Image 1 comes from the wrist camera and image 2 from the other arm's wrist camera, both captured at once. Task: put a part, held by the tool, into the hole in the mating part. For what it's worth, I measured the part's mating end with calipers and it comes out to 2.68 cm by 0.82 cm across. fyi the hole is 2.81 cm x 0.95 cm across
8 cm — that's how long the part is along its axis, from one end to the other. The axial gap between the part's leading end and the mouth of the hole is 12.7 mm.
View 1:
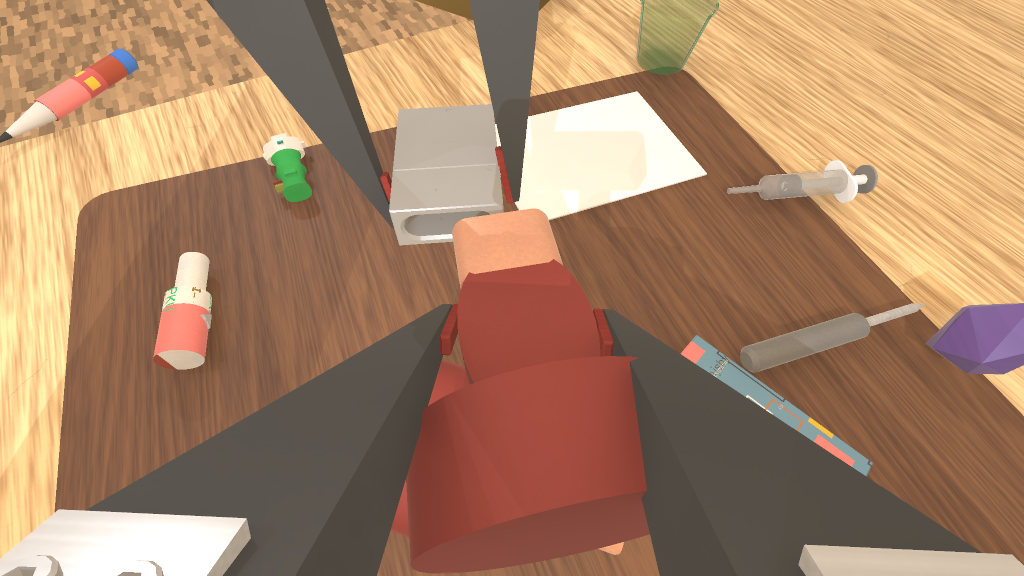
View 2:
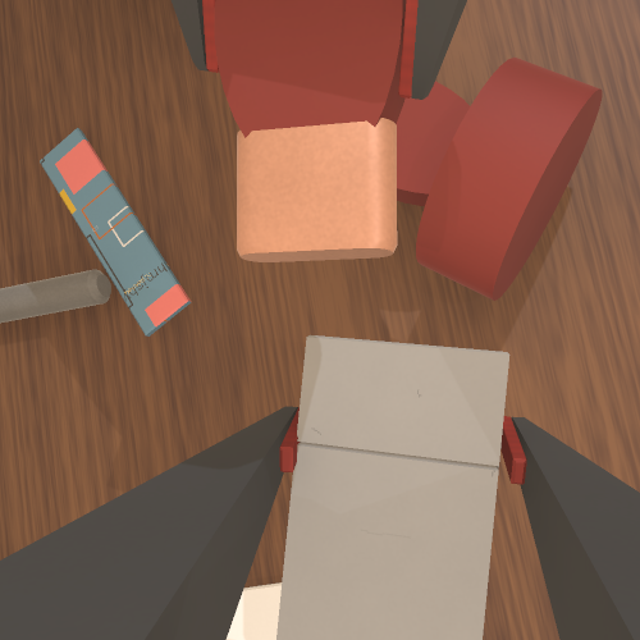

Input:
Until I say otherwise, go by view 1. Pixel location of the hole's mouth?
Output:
[449, 225]
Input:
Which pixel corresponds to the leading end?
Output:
[499, 223]
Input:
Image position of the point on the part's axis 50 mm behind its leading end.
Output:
[538, 386]
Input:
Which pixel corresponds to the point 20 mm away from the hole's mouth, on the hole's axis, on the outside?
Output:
[449, 276]
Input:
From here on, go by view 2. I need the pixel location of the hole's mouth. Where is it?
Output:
[411, 346]
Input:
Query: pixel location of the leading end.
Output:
[315, 255]
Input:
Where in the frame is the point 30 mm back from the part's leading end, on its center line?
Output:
[315, 73]
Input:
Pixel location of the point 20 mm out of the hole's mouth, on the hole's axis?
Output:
[422, 234]
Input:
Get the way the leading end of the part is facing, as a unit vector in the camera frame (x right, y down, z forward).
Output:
[0.00, 1.00, -0.03]
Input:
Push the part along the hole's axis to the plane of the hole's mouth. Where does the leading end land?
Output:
[308, 332]
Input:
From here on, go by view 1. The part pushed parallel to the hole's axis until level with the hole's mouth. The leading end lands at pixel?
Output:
[496, 192]
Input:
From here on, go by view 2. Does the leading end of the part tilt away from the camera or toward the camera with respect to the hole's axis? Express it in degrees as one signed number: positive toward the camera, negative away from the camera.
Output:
+0.9
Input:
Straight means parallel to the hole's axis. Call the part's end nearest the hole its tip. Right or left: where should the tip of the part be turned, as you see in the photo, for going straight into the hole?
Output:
left
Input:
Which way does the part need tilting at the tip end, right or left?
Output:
Left
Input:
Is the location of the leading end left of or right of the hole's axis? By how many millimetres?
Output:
Left, 18 mm
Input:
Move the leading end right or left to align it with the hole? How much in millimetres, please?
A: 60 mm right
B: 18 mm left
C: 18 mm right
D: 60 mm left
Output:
C
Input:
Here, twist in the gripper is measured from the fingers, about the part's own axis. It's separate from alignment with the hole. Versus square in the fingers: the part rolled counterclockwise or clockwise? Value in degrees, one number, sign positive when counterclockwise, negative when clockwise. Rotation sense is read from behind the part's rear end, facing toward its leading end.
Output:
+0.8
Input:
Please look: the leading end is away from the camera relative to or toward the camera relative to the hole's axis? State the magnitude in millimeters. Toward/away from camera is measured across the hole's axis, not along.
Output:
Toward, 9 mm
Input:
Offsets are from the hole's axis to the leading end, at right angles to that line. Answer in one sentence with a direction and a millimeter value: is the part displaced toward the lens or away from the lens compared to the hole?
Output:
It is displaced 9 mm toward the lens.
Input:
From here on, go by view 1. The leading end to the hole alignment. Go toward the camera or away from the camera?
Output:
Away
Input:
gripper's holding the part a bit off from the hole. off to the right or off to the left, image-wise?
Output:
to the right
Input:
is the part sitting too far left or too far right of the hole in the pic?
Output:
too far right
